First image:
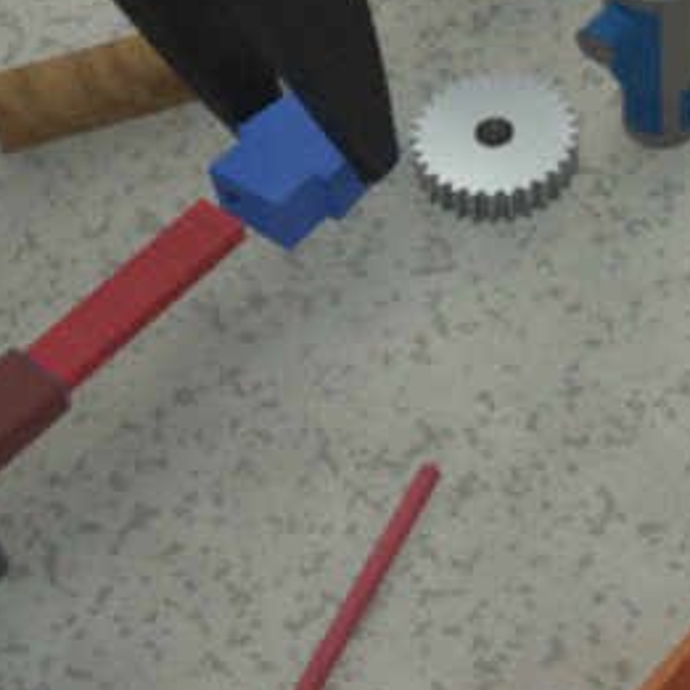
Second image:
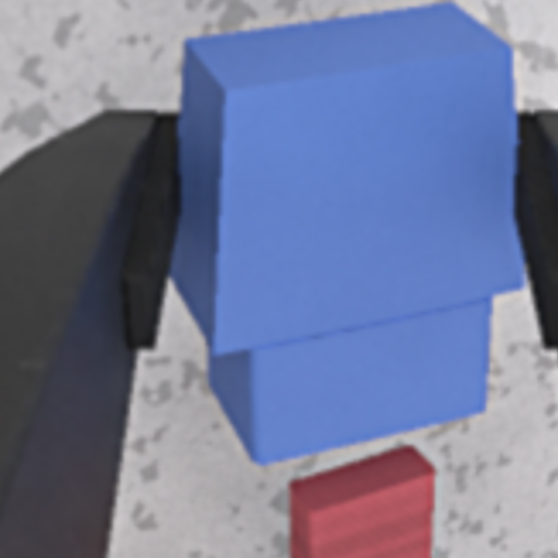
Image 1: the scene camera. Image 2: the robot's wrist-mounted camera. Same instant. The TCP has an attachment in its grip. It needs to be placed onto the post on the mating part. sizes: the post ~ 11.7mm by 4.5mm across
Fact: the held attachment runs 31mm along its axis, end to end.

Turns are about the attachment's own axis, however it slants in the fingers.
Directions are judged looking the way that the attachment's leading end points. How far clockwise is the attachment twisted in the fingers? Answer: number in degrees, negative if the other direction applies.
-21

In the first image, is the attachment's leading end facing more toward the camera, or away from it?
Toward

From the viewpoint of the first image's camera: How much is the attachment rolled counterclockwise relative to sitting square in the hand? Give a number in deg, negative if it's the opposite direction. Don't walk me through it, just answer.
-21

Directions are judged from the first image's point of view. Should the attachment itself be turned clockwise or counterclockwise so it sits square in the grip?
Counterclockwise
